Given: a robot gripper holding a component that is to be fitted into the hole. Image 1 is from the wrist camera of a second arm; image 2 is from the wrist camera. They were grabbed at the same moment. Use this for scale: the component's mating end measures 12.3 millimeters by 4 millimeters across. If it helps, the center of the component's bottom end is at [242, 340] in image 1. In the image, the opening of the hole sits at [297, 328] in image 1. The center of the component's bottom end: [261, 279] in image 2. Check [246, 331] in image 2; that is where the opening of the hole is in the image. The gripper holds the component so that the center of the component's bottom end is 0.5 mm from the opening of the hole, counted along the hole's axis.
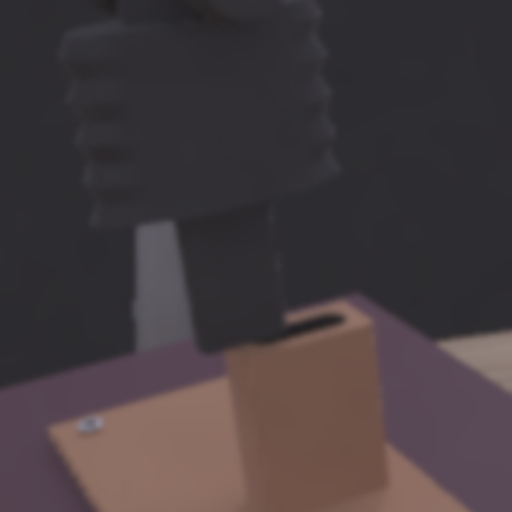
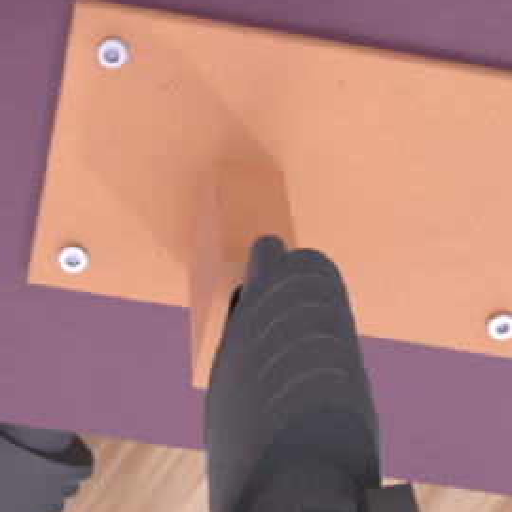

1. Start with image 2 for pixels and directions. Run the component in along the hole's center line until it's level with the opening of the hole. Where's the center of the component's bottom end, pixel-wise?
[260, 276]
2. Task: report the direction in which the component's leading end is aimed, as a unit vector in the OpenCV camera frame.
[-0.01, -0.42, 0.91]
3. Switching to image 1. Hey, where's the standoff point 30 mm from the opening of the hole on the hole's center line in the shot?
[267, 100]
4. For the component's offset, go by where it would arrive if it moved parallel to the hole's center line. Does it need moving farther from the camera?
Yes.
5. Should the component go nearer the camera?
No
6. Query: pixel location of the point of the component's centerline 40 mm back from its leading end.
[193, 23]
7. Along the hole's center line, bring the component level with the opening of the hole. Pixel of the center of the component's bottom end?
[243, 343]
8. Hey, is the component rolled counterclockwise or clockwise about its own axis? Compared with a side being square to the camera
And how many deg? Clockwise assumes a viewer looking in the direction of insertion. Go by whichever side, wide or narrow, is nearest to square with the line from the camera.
counterclockwise, 19 degrees
